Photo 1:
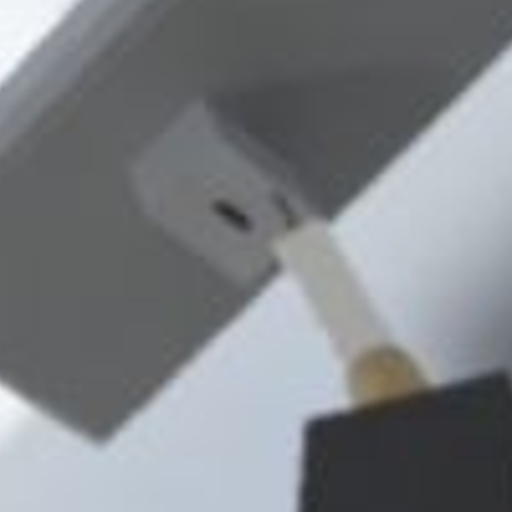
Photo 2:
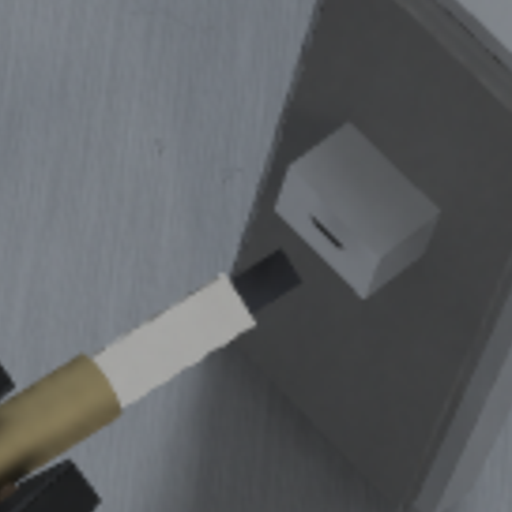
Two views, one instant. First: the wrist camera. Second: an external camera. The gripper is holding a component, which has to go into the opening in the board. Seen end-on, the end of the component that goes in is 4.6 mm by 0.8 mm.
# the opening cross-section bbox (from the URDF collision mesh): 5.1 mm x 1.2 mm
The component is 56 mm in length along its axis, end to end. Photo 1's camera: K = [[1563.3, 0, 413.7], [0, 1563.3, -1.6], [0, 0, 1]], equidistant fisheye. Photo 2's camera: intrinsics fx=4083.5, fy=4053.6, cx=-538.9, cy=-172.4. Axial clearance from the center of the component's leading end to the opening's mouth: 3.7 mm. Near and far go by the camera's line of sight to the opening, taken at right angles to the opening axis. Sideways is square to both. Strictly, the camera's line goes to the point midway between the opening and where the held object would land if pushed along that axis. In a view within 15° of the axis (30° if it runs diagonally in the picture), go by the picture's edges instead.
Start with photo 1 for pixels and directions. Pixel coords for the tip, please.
[282, 204]
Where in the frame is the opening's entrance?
[233, 215]
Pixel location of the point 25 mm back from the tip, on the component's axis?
[373, 364]
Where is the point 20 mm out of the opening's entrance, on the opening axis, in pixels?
[285, 329]
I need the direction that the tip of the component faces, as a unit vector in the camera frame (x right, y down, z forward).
[-0.38, -0.44, 0.81]
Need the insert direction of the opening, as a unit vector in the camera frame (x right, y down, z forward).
[-0.33, -0.40, 0.86]
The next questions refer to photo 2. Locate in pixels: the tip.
[290, 265]
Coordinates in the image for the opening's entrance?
[326, 233]
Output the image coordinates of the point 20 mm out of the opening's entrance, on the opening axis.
[195, 332]
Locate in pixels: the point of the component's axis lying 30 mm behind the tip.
[80, 398]
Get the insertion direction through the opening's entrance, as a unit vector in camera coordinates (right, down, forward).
[0.79, -0.52, 0.31]
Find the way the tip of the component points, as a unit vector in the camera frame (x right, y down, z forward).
[0.84, -0.47, 0.28]
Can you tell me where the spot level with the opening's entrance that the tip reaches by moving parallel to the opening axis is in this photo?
[314, 247]
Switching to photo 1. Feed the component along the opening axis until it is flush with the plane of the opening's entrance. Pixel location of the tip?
[272, 186]
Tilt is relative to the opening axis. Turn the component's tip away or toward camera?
away
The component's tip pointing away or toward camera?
toward
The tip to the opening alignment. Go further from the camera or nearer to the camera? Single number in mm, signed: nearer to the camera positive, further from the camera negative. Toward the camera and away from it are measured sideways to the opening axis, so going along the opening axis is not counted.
-1
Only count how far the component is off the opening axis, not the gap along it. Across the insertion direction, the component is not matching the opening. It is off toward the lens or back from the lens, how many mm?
Toward the lens, 1 mm.
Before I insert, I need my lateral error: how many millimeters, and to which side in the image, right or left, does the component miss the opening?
5 mm, right
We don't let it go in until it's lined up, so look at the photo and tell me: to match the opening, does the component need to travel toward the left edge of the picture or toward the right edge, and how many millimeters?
Toward the left edge, 5 mm
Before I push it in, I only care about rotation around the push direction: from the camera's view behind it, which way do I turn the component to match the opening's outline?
Counterclockwise
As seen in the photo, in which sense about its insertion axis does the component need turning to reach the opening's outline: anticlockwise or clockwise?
anticlockwise
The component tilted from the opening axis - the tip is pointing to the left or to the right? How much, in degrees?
Left, 2°
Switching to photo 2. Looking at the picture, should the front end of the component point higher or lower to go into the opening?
higher
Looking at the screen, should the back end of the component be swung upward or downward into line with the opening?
downward
